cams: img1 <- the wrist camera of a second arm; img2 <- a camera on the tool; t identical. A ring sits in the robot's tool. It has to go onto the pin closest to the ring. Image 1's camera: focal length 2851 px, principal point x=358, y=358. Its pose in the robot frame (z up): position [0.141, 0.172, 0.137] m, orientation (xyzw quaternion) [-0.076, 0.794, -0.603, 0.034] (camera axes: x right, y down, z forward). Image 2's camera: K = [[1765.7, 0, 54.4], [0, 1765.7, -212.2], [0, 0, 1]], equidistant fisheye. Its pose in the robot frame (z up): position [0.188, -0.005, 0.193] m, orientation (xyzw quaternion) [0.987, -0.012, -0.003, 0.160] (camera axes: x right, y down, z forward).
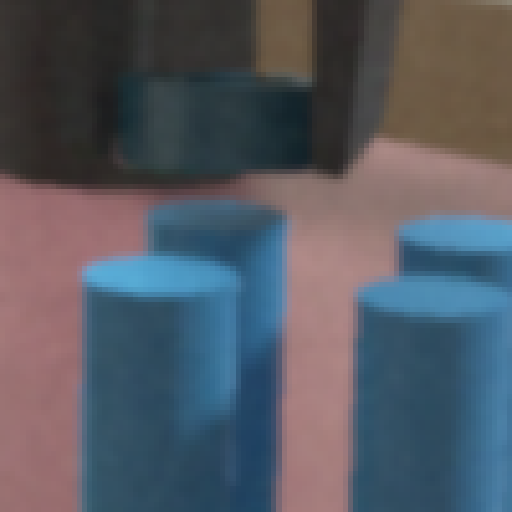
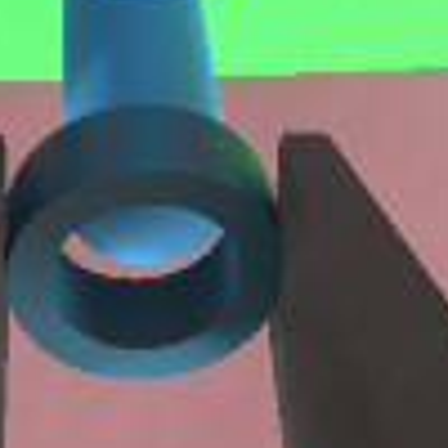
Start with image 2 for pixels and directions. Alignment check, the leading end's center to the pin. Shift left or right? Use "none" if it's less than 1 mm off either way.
none

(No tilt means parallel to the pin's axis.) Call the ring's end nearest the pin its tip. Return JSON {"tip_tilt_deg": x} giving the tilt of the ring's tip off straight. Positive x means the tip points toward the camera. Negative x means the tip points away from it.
{"tip_tilt_deg": 6.8}

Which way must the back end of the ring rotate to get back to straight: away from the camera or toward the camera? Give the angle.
Toward the camera, 6.8°

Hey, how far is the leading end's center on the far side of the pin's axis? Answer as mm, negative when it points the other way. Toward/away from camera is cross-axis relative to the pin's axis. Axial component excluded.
-2.0
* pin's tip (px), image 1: x=217, y=215
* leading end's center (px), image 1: x=224, y=164
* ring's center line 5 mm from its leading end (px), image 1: x=225, y=109
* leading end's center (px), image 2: x=138, y=210
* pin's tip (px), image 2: x=148, y=195
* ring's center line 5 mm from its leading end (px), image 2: x=143, y=254
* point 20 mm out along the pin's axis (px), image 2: x=161, y=353
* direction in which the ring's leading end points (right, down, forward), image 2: [-0.03, -0.42, 0.91]
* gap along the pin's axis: 5.1 mm
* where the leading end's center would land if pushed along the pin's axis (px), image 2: x=136, y=173
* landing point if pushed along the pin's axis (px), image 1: x=222, y=220

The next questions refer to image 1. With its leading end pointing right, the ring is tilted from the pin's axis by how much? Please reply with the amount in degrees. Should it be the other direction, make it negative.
0.0

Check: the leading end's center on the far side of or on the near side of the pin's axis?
near side
